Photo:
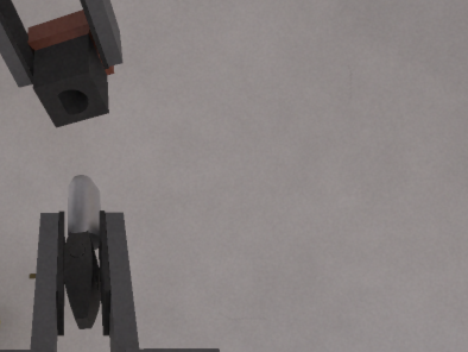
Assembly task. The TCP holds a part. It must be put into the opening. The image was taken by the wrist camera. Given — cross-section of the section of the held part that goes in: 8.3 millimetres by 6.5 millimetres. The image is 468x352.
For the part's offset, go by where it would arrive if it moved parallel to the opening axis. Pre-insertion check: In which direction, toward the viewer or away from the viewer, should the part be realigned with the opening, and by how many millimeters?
Away from the viewer, 2.3 mm
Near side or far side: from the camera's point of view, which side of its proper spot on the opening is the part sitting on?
Near side
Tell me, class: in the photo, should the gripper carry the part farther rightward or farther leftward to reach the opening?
It should carry it farther leftward.
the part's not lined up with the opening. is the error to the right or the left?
to the right
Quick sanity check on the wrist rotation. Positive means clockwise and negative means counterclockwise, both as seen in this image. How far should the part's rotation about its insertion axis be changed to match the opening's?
-10°
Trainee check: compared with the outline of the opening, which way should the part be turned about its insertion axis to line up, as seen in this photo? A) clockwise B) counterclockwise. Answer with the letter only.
B
